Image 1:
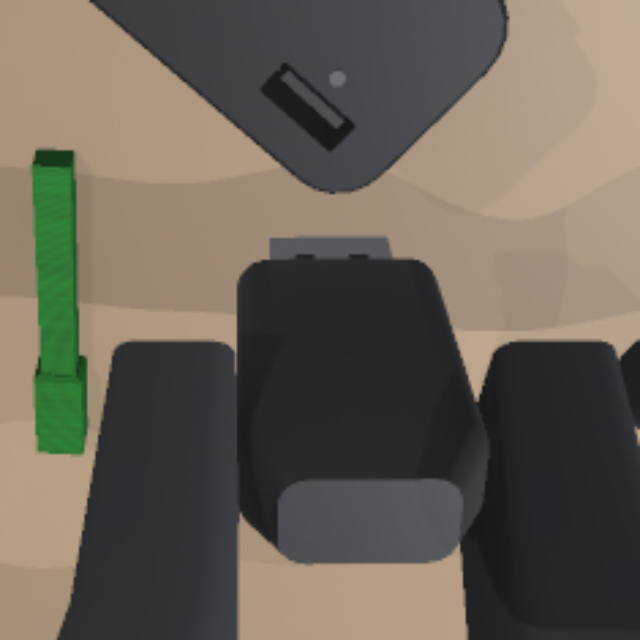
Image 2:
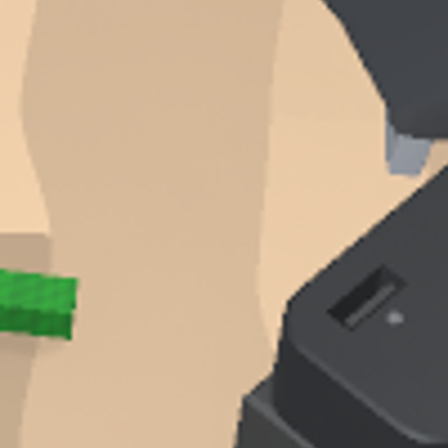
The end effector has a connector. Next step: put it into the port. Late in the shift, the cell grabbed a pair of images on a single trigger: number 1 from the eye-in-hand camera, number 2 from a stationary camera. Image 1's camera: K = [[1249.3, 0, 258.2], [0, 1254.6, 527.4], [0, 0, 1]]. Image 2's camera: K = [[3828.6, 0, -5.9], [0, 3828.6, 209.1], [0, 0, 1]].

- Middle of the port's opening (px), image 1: (308, 108)
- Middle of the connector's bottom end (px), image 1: (327, 257)
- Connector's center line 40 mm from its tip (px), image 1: (360, 467)
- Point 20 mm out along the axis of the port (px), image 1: (313, 182)
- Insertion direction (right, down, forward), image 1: [0.00, -0.66, 0.75]
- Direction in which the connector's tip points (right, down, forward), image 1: [-0.02, -0.57, 0.82]
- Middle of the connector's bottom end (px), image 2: (402, 140)
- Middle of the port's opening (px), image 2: (367, 297)
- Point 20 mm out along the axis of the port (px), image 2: (384, 212)
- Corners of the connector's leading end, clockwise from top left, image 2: (385, 102), (417, 107), (419, 178), (386, 174)
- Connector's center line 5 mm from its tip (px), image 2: (411, 118)
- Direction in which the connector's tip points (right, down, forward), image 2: [-0.16, 0.58, 0.80]
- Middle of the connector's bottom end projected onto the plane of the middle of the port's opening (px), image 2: (368, 302)
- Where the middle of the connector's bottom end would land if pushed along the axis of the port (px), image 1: (315, 107)

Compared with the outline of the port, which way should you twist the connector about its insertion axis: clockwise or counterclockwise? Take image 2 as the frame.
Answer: Twist it clockwise.

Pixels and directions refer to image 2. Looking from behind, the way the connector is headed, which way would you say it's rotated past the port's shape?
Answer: Counterclockwise.

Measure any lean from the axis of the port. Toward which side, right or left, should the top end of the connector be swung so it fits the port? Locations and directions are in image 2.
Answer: left

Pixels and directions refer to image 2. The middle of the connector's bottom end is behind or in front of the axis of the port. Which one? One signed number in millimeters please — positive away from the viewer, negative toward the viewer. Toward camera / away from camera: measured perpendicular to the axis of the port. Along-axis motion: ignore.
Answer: -0.9

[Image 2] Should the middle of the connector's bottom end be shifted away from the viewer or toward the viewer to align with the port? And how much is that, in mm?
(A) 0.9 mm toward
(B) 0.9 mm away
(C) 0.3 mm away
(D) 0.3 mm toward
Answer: B
